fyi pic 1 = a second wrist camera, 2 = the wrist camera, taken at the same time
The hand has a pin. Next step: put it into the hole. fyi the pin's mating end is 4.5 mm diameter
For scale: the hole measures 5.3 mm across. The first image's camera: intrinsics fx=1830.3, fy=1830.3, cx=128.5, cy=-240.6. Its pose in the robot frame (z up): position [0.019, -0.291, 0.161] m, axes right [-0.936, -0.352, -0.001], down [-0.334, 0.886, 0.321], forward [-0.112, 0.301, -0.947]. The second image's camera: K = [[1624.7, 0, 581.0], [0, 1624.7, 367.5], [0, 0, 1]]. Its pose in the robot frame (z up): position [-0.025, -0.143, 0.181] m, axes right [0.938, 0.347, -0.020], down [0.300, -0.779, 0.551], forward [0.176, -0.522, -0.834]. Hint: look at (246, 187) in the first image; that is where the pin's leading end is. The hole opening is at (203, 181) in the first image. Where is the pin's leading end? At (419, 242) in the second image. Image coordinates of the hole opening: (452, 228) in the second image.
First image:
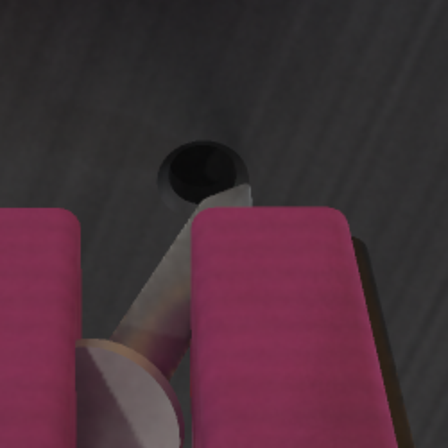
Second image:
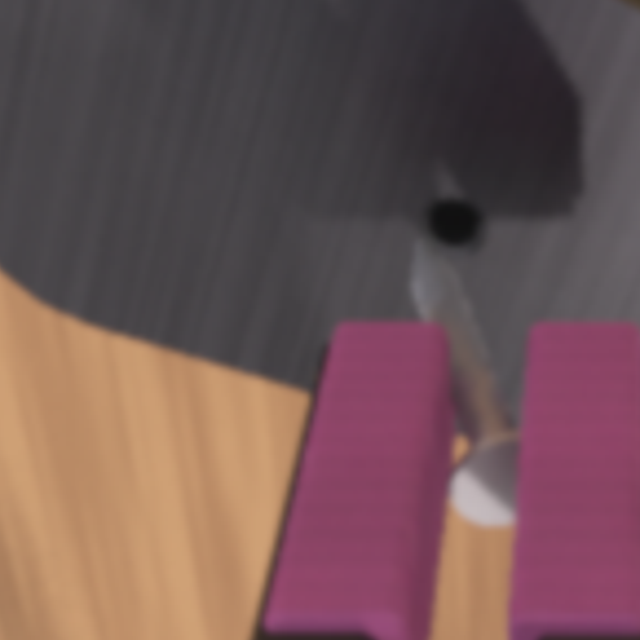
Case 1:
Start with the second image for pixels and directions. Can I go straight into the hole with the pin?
No. Tilt the pin's back end 19 deg to the left and 4 deg nearer to the camera, pivoting on its tip. Move the pin 0.003 m to the right and 0.001 m nearer to the camera. Then guide it straight in.
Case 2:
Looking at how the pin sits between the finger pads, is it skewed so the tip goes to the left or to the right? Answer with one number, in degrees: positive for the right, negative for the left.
-18
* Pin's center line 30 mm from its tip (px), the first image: (125, 381)
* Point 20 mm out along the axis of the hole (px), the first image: (214, 341)
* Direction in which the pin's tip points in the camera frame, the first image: [0.31, -0.18, 0.94]
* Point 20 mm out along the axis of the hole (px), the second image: (434, 334)
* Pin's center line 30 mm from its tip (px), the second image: (493, 441)
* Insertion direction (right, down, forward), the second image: [0.02, -0.55, 0.83]
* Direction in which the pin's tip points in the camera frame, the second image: [-0.29, -0.63, 0.72]
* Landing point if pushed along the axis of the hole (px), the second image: (421, 233)
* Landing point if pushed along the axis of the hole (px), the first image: (244, 174)
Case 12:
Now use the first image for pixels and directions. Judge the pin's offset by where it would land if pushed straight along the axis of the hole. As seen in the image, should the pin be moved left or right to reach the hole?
Left
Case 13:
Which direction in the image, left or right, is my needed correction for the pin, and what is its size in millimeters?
Left, 3 mm
